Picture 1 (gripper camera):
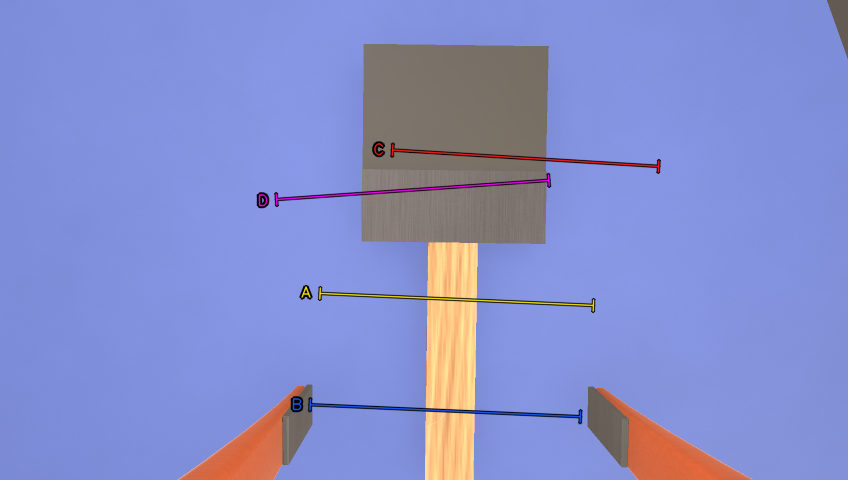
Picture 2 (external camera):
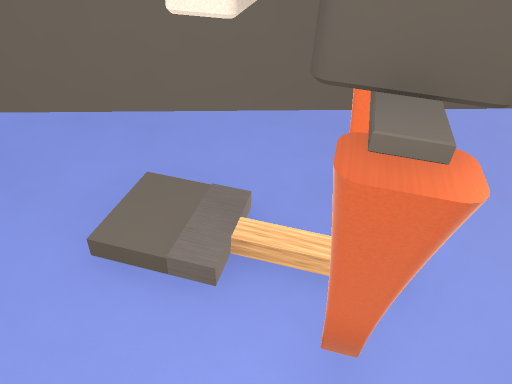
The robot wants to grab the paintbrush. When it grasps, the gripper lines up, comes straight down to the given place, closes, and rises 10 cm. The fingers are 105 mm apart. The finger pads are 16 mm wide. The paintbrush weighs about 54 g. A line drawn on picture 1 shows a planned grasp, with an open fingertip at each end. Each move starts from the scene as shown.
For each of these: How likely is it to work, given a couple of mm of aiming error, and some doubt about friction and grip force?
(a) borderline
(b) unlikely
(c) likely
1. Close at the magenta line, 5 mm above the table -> c
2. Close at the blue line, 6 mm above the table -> c
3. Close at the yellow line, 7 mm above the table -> c
